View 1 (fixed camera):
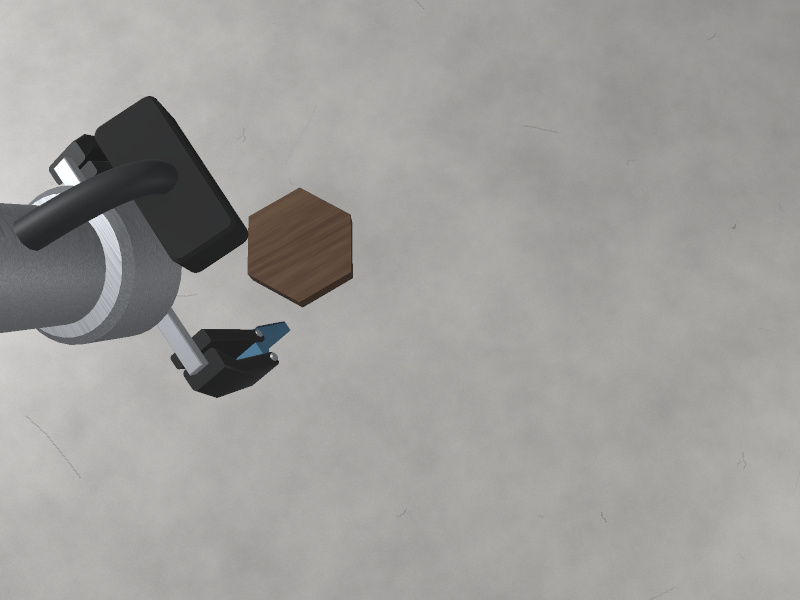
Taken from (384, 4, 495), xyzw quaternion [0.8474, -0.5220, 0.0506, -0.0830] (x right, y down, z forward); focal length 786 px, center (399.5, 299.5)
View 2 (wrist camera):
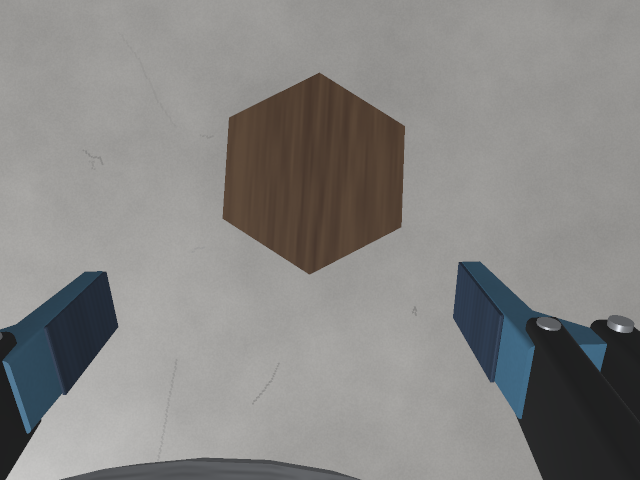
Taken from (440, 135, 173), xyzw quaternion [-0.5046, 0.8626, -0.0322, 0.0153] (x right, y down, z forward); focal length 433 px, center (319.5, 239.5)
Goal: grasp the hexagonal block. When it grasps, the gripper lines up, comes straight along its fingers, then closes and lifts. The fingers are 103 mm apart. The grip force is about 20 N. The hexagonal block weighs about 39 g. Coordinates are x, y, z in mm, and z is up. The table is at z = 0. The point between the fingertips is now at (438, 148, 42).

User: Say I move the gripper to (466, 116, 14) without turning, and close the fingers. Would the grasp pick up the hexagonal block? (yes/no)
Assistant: yes
